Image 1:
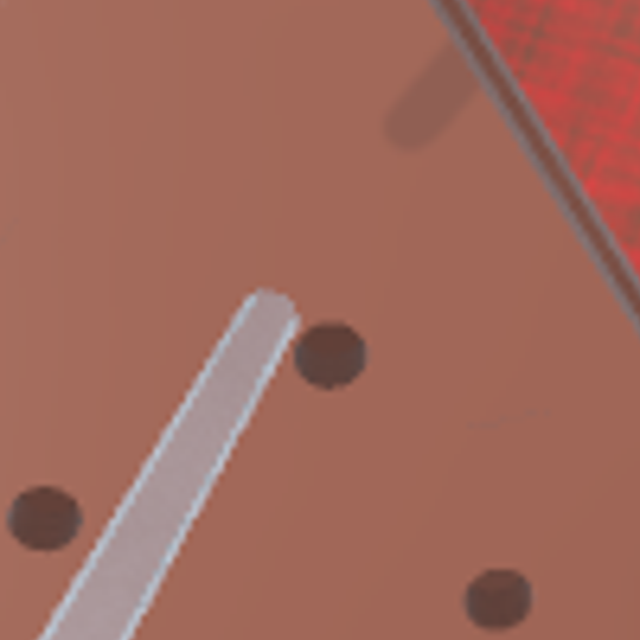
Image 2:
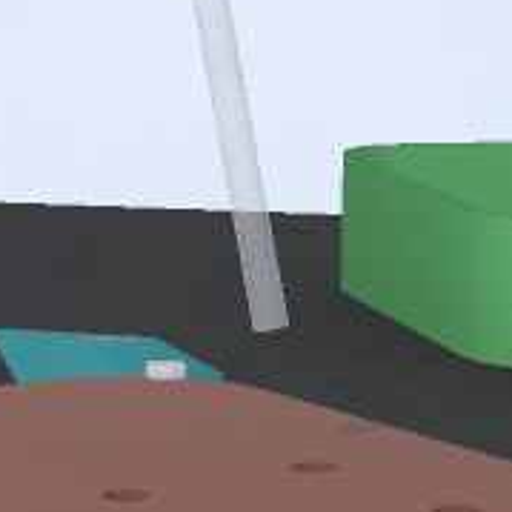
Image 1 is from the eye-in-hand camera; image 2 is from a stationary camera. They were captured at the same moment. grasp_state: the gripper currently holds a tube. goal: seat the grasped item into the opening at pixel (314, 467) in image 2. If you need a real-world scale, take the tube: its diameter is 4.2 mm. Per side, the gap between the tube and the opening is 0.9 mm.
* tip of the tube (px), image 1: x=268, y=318
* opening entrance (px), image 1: x=330, y=355
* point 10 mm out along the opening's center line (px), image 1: x=329, y=412
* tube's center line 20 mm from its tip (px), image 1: x=201, y=436
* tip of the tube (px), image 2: x=271, y=327
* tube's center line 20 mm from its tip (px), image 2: x=241, y=165
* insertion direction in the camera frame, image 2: [-0.05, 0.97, 0.25]
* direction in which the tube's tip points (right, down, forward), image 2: [0.14, 0.96, 0.25]
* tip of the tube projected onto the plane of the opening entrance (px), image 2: x=269, y=448
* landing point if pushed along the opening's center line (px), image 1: x=274, y=237
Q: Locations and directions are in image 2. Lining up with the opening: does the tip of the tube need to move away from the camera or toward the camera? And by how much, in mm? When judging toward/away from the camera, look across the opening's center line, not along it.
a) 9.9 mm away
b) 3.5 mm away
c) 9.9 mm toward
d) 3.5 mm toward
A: c
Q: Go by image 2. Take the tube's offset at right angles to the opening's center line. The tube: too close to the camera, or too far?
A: Too far
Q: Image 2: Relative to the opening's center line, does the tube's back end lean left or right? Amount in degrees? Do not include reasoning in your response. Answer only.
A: 11° left
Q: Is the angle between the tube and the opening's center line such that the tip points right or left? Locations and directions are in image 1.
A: right
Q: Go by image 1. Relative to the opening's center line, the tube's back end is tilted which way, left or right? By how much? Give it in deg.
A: 11° left
